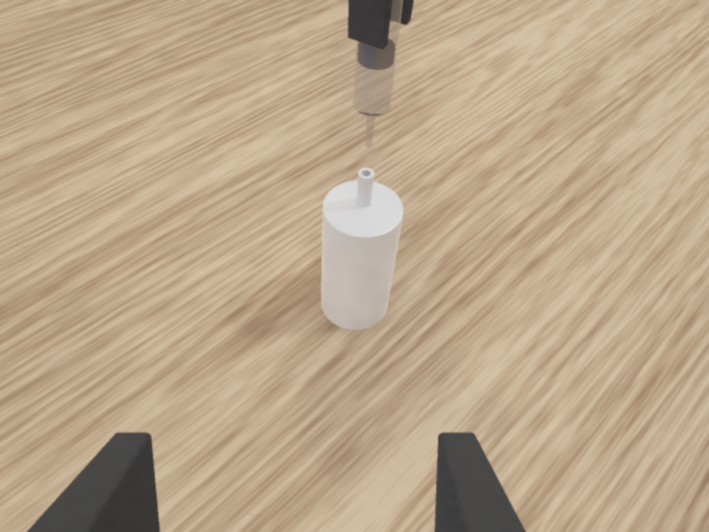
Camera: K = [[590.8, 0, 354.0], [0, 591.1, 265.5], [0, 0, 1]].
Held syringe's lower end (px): (368, 145)
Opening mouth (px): (366, 173)
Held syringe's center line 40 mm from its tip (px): (375, 60)
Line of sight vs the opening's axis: 49°
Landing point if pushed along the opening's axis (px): (366, 172)
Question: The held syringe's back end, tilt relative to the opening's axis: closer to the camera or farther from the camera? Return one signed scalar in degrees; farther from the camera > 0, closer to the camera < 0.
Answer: 0
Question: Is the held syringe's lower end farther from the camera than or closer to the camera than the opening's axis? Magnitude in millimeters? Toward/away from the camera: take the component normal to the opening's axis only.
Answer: 0 mm
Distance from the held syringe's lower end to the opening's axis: 0 mm
